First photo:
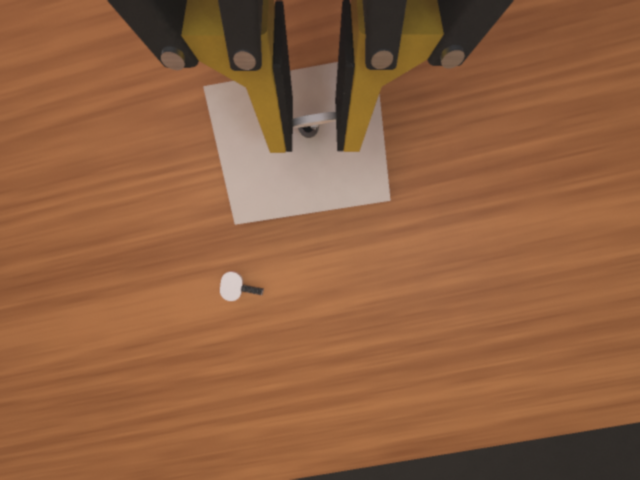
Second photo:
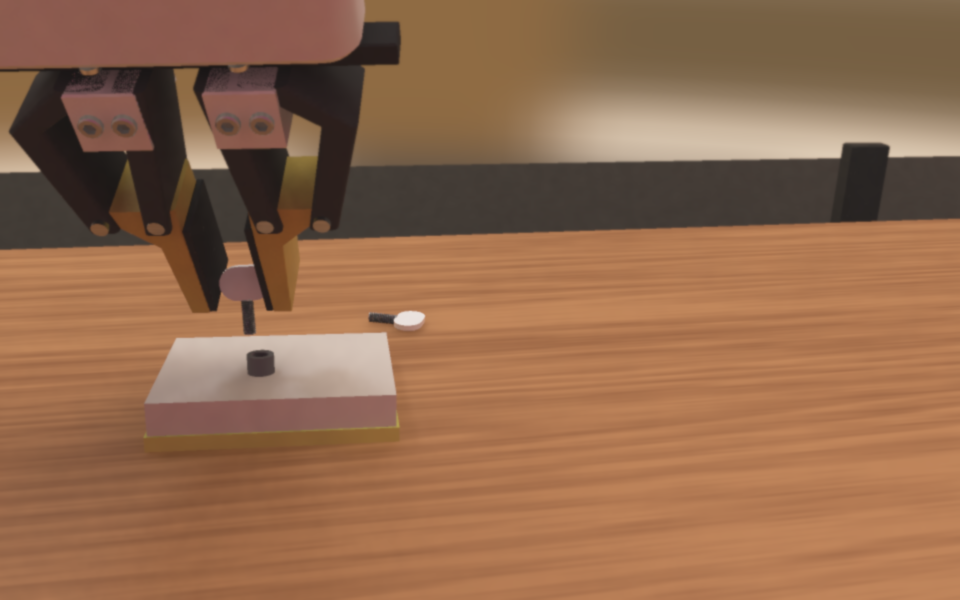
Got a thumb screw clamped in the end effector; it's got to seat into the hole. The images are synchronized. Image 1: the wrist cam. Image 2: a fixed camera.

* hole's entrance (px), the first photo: (308, 126)
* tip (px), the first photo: (314, 124)
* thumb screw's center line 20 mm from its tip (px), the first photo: (314, 118)
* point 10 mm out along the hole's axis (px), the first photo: (306, 123)
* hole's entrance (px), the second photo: (260, 354)
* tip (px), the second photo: (249, 333)
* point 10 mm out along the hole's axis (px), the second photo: (258, 323)
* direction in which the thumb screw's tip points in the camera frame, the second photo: [0.02, 0.97, 0.26]
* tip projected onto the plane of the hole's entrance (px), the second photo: (250, 354)
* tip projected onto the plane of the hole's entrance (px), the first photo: (315, 125)
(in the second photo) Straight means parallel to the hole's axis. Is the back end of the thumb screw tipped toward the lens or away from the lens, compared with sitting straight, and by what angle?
Away from the lens, 2°
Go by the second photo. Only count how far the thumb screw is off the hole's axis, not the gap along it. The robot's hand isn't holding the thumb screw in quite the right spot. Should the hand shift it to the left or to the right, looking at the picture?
It should shift it to the right.
